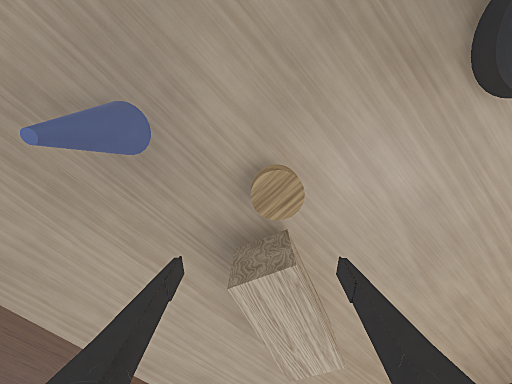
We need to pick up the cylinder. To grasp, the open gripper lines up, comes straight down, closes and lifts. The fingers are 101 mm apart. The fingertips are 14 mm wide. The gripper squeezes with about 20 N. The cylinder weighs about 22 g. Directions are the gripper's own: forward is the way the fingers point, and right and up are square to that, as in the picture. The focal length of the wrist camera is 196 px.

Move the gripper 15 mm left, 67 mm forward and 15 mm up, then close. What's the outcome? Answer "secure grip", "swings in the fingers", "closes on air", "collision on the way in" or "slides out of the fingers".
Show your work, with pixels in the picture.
Open fingertips: [191, 202] and [296, 202]
Their height above the table: 9 mm
Way in: a finger hits the cylinder at [299, 209].
Answer: collision on the way in

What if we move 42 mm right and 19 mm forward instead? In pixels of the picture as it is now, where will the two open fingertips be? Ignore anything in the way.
[248, 247] and [384, 247]
